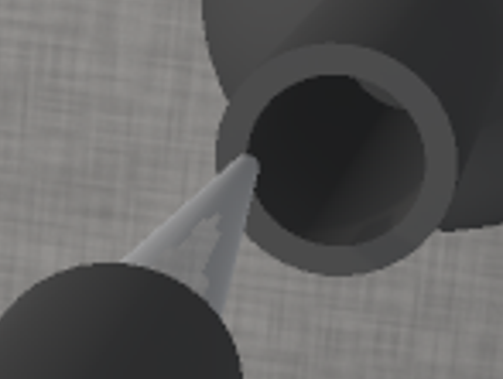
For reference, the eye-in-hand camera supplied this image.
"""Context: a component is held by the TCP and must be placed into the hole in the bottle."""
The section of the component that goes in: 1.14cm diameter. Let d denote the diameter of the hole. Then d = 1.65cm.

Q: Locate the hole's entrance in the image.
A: [336, 161]

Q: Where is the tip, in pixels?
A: [246, 166]

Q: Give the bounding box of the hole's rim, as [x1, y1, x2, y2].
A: [247, 74, 425, 246]

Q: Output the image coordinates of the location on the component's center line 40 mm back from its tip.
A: [155, 315]

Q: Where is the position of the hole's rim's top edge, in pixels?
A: [333, 74]

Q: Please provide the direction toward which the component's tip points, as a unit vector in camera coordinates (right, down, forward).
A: [-0.07, -0.18, 0.98]

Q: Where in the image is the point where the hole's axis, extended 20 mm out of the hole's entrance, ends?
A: [294, 225]

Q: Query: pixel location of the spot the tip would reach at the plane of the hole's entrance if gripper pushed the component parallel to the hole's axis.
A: [251, 160]

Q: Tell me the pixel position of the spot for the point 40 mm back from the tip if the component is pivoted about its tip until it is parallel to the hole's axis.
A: [125, 315]

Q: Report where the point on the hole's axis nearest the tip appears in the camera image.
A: [332, 167]

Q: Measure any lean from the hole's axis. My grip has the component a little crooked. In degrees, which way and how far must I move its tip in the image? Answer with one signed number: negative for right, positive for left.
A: -3°

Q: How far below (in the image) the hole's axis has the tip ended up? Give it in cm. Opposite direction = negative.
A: -0.01

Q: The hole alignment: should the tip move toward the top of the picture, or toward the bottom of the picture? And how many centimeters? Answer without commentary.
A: down, 0.01 cm
